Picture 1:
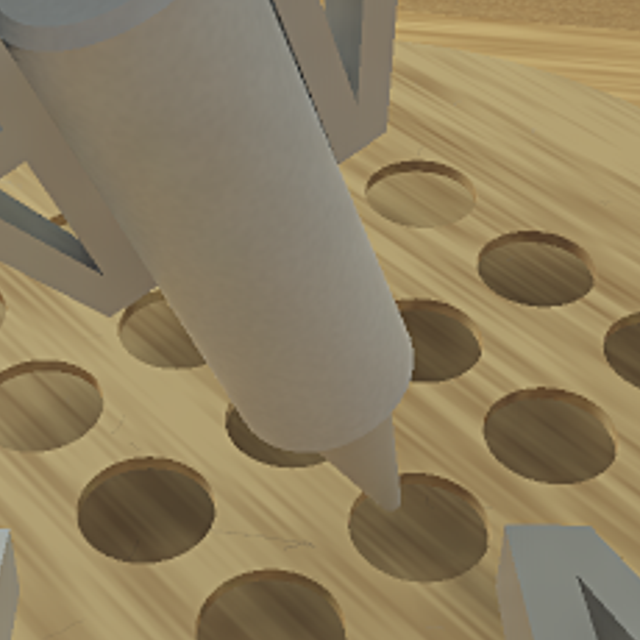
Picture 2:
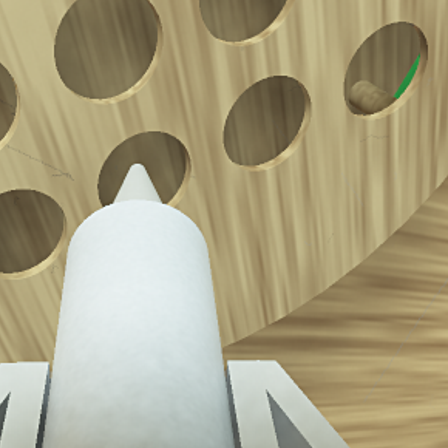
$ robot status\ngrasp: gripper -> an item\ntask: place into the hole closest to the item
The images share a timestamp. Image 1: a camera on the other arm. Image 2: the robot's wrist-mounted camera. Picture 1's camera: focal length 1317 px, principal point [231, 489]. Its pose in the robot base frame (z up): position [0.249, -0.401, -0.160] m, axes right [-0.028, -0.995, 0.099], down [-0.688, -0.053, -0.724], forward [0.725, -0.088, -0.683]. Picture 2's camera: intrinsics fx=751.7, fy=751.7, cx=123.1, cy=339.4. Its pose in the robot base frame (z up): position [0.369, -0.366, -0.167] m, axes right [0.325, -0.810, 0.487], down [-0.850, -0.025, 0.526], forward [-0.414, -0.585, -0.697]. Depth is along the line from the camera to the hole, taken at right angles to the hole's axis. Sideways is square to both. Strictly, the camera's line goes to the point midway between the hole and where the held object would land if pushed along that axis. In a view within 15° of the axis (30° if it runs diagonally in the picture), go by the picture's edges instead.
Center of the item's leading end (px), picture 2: [137, 171]
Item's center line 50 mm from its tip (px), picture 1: [215, 168]
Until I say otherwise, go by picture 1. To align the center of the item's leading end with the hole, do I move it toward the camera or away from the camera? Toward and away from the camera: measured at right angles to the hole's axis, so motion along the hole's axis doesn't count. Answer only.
Toward
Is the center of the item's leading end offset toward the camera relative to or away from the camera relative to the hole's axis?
Away
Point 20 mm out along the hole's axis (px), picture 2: [204, 249]
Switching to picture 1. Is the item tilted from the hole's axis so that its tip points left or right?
Right
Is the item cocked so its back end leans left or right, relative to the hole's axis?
Left
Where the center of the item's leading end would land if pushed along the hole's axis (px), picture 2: [132, 165]
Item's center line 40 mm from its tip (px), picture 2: [138, 354]
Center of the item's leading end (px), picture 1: [390, 501]
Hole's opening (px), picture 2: [145, 179]
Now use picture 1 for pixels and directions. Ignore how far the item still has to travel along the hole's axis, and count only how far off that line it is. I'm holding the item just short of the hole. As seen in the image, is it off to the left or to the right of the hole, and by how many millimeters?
To the left, 3.2 mm
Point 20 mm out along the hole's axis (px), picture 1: [439, 388]
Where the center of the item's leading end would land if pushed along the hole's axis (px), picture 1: [389, 514]
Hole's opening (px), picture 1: [419, 525]
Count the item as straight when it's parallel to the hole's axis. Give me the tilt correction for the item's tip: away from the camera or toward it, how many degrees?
Toward the camera, 12°
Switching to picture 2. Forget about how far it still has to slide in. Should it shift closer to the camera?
No
